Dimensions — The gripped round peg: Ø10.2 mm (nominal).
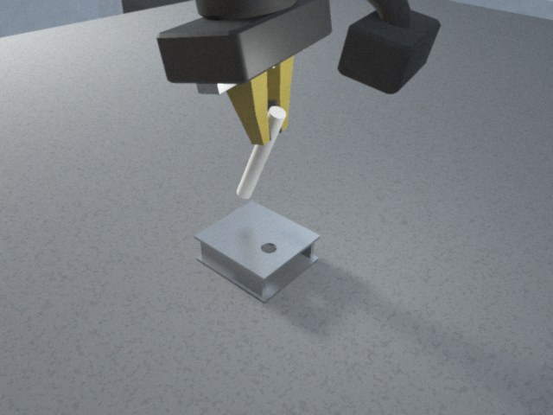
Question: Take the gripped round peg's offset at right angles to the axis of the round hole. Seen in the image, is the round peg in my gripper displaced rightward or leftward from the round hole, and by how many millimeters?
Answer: Leftward, 16.1 mm

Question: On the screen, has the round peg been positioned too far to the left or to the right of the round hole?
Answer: It has been positioned too far to the left.

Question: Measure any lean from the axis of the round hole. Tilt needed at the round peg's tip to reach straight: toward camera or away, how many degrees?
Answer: Toward, 17°

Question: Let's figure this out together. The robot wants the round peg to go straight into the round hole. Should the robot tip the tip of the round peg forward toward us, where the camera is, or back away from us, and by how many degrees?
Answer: Forward toward us, 17 degrees.

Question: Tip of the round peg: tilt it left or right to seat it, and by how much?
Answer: Right by 17°

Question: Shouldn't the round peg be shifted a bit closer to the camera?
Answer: Yes

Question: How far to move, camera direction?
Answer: 39.2 mm toward the camera.

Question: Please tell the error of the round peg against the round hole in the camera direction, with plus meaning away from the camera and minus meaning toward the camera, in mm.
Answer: +39.2 mm
